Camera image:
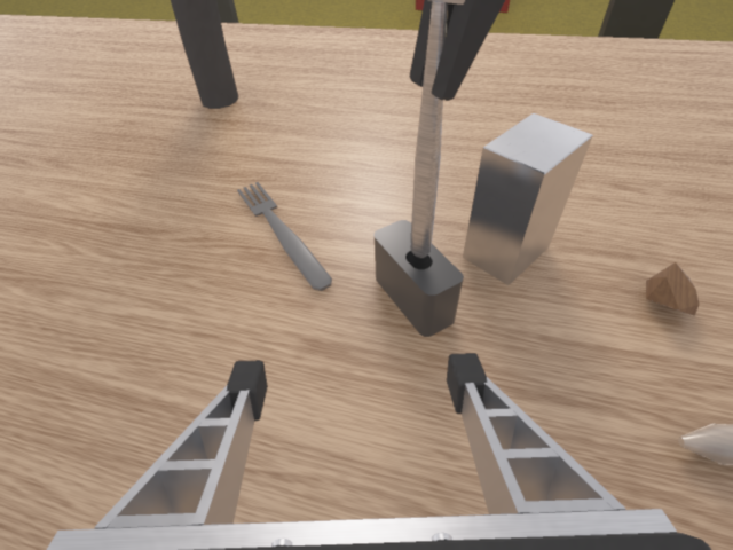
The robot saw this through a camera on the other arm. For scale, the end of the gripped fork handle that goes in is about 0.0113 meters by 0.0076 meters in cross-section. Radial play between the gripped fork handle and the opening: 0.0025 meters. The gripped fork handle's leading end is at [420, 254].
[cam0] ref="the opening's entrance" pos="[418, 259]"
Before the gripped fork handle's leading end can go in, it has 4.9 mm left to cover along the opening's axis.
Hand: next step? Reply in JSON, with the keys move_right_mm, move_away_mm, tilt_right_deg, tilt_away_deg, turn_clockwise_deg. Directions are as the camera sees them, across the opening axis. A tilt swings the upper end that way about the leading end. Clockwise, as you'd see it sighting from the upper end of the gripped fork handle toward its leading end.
{"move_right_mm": -0.4, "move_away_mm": 0.8, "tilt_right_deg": 0, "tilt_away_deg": 0, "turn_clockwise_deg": 30}

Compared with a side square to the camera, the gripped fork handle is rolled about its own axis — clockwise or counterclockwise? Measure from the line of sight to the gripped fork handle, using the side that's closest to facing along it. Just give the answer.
clockwise

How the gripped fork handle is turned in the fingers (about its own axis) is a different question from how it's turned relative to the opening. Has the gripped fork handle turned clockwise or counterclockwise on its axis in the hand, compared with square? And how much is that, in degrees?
29.8° counterclockwise
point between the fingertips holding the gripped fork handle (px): [429, 90]
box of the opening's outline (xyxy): [405, 249, 432, 269]
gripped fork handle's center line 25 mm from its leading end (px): [422, 218]
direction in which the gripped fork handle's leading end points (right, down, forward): [0.06, 0.66, 0.75]
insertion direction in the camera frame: [0.06, 0.66, 0.75]
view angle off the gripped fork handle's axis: 44.5°
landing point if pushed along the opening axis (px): [419, 260]
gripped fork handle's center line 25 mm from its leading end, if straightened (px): [422, 218]
